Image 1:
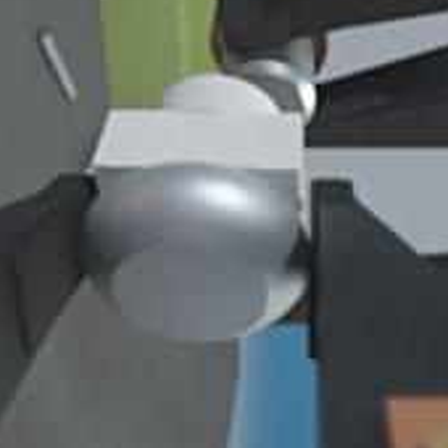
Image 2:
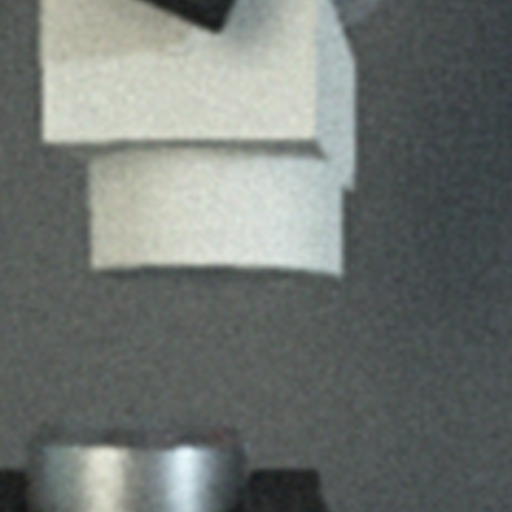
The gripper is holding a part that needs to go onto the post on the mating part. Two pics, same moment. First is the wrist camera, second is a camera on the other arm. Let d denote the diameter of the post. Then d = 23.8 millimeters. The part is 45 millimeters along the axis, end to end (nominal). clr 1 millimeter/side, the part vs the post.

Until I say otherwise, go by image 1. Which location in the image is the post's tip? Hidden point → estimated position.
[264, 107]

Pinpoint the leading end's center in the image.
[218, 128]

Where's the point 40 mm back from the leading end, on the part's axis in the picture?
[194, 272]

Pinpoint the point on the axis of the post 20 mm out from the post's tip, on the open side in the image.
[260, 162]

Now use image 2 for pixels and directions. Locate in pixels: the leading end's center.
[217, 275]

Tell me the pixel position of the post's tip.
[139, 421]

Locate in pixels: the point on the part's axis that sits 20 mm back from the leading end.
[217, 92]

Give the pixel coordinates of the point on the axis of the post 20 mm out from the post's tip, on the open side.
[139, 233]

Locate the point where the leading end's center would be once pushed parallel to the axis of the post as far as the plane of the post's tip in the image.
[215, 419]

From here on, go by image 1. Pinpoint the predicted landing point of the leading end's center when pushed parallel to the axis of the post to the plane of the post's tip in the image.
[225, 84]

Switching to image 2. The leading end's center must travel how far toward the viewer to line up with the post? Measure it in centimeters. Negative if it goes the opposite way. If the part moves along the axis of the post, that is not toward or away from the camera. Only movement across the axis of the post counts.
0.7

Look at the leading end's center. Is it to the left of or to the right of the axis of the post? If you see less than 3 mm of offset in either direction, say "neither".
right

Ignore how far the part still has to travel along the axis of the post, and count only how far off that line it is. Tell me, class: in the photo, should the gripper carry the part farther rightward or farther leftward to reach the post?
It should carry it farther leftward.

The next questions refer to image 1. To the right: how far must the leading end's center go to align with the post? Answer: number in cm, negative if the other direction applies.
1.0

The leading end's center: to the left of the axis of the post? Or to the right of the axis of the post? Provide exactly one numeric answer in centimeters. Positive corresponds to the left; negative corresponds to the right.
1.0
